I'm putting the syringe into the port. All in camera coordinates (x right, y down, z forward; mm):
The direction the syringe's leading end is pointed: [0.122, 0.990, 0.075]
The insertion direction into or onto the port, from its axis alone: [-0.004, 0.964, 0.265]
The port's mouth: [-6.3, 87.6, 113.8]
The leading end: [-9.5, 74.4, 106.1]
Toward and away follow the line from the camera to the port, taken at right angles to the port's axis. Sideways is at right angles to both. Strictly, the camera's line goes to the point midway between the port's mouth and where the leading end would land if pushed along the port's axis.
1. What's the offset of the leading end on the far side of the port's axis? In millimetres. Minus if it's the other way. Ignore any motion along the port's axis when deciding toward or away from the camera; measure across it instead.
-3.7
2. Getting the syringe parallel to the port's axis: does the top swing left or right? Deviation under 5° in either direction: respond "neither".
right
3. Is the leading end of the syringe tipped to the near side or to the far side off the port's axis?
near side
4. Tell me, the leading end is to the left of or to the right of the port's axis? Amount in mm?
left, 3.6 mm
